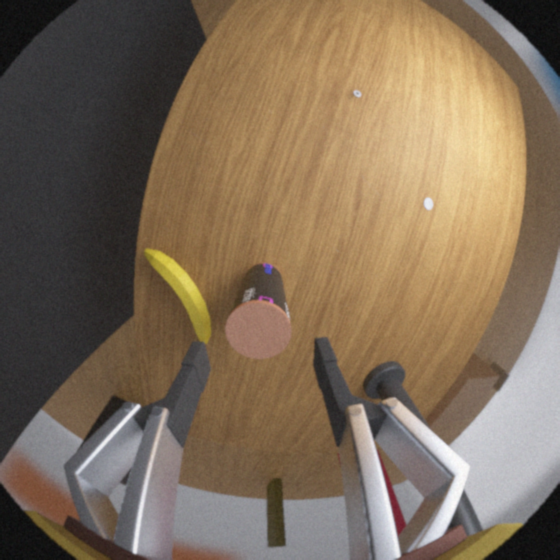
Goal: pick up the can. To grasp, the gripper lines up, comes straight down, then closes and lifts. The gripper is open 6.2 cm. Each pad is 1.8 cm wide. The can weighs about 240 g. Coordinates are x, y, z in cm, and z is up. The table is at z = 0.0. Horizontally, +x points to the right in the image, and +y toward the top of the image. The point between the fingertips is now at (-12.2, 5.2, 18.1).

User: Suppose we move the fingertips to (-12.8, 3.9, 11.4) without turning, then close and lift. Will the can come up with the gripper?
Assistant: Yes

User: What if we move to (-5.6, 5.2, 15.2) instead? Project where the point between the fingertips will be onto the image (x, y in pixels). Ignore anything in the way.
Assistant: (352, 326)

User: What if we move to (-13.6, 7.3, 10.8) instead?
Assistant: (245, 281)

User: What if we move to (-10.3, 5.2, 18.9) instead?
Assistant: (293, 363)

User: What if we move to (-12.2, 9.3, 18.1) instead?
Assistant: (256, 288)

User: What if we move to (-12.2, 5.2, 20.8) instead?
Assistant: (258, 389)

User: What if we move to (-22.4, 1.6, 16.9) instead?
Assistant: (138, 373)

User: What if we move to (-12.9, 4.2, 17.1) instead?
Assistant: (251, 358)

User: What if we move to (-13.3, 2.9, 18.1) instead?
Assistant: (244, 383)
